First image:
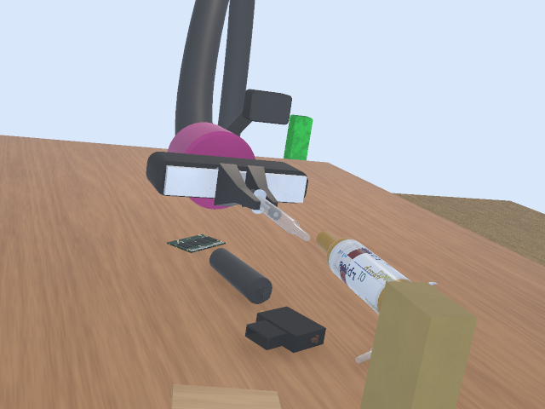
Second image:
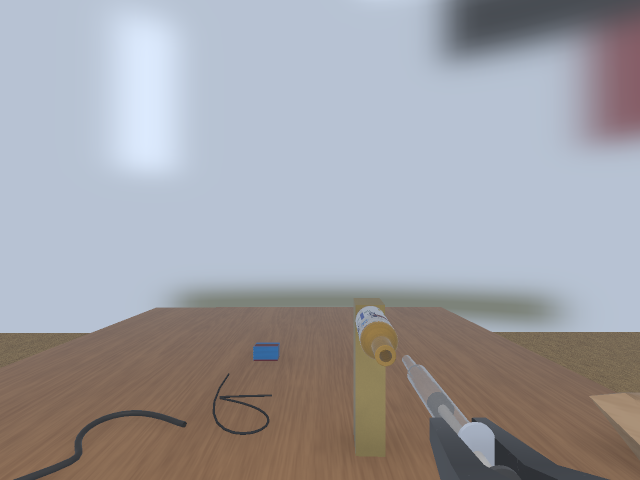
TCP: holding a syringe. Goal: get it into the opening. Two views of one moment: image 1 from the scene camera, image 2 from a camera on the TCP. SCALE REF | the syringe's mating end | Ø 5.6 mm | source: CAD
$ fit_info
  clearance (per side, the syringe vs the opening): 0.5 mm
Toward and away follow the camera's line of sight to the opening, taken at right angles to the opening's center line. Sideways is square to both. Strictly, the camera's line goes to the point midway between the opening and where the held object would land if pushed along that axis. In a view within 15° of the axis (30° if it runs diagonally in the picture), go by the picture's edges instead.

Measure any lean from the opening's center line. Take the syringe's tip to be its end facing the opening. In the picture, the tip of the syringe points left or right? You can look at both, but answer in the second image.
left
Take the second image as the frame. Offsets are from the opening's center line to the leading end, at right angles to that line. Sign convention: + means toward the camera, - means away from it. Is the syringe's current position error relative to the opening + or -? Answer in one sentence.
The error is -.
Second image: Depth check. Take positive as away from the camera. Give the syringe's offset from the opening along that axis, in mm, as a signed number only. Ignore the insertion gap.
+5.3
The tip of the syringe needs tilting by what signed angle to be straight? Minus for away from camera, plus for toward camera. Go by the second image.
-2°
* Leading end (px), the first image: (307, 237)
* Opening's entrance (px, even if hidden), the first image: (323, 239)
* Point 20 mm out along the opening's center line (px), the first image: (312, 229)
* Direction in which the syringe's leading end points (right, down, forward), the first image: [0.36, 0.26, -0.90]
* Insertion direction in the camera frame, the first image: [0.31, 0.27, -0.91]
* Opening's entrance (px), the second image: (385, 355)
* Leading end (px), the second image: (406, 359)
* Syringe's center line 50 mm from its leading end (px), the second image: (434, 398)
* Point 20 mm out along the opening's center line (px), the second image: (390, 367)
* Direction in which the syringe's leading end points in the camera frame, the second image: [0.00, 0.00, 1.00]
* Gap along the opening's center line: 3.1 mm
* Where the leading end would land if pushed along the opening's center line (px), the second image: (405, 357)
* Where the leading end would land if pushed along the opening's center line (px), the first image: (308, 239)
